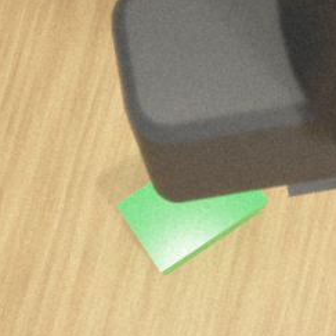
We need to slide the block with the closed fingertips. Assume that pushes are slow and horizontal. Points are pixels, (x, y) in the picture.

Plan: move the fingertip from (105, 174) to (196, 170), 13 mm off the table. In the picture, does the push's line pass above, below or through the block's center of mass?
Above it

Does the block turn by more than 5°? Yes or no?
Yes
